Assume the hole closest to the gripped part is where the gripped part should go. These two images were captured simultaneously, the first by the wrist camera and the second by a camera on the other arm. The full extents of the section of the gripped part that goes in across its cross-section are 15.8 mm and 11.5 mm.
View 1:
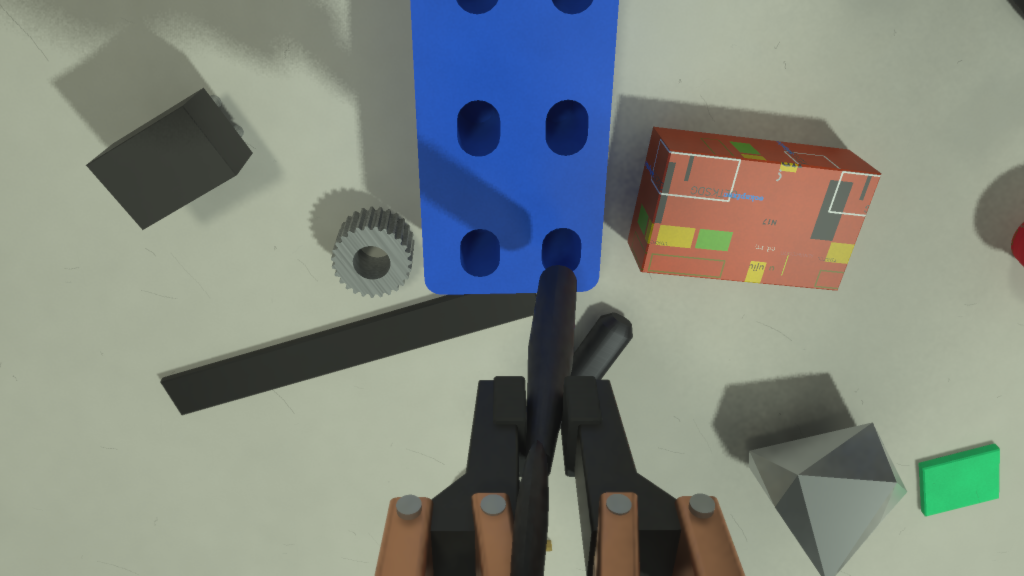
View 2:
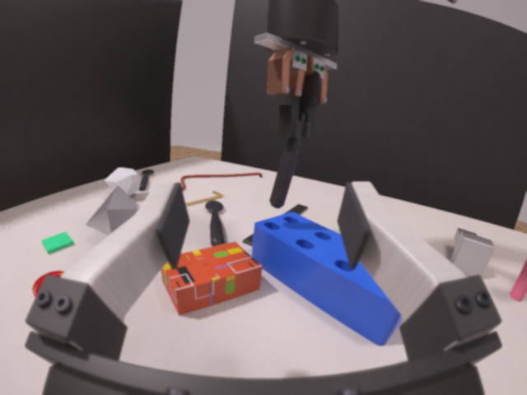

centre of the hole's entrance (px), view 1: (561, 252)
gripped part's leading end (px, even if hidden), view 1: (558, 283)
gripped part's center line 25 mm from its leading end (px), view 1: (554, 320)
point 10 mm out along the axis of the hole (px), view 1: (564, 265)
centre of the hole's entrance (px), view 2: (272, 226)
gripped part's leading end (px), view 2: (275, 206)
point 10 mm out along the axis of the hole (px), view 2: (273, 216)
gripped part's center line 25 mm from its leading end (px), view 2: (282, 181)
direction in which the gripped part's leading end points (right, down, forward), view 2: [-0.26, 0.93, 0.28]
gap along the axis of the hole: 18.8 mm
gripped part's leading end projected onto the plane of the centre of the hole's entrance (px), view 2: (273, 224)
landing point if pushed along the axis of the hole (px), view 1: (552, 256)

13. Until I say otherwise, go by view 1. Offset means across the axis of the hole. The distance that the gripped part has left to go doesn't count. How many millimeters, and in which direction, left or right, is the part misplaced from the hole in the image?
3.3 mm, left

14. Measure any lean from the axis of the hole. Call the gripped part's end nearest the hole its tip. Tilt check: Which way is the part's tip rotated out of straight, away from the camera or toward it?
The tip is rotated 6° away from the camera.

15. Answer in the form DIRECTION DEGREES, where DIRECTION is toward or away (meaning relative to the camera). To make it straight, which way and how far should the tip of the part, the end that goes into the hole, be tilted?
toward 6

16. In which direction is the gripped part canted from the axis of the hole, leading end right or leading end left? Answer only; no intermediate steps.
right

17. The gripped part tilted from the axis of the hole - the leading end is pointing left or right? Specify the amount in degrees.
8° right

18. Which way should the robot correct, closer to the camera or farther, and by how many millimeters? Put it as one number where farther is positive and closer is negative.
-0.9 mm

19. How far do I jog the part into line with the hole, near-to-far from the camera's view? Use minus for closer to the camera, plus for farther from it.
-0.9 mm

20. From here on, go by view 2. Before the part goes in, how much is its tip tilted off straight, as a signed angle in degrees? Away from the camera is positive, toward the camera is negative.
-4°

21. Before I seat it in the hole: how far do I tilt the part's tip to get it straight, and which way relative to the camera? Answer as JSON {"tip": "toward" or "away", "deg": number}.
{"tip": "away", "deg": 4}
